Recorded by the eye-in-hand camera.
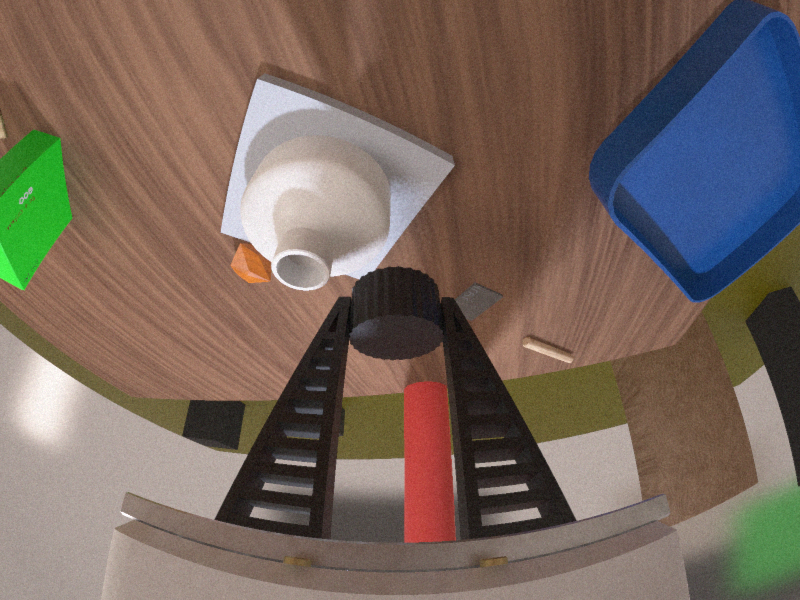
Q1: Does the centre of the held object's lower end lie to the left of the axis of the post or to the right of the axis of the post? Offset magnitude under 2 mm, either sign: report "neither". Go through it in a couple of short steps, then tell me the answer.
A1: Leading end at [395, 294], post at [300, 271]
Gap along the axis ≈ 8.0 mm
Pushed straight on, it lands at [395, 276]
Its miss has a component of 95.4 px to the right
Scale that way ≈ 2.9 px/mm
Offset = 95.4 / 2.9 = 32.9 mm
=> right
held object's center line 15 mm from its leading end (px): [396, 334]
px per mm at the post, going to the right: 2.8
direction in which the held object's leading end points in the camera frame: [-0.03, -0.82, 0.58]
